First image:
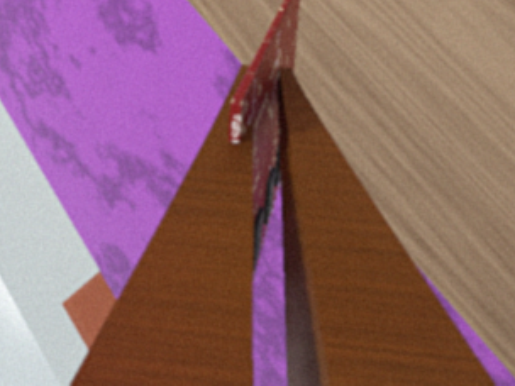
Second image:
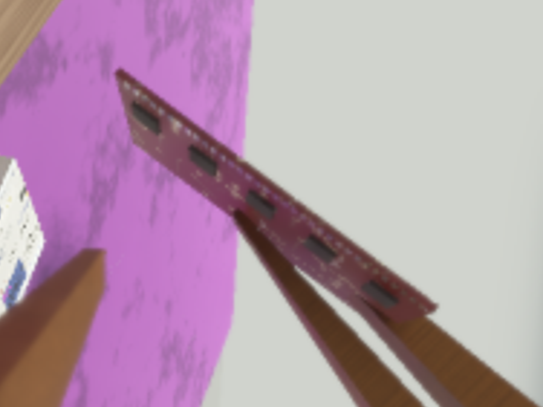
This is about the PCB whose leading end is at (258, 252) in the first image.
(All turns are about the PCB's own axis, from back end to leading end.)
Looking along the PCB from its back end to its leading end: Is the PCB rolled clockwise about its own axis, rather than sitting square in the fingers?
yes
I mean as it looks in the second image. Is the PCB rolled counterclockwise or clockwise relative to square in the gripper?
counterclockwise
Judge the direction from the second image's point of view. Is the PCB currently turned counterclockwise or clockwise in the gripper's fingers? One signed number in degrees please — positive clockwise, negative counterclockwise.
-11
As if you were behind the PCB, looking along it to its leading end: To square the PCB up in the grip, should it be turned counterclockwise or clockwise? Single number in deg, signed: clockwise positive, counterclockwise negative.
-11
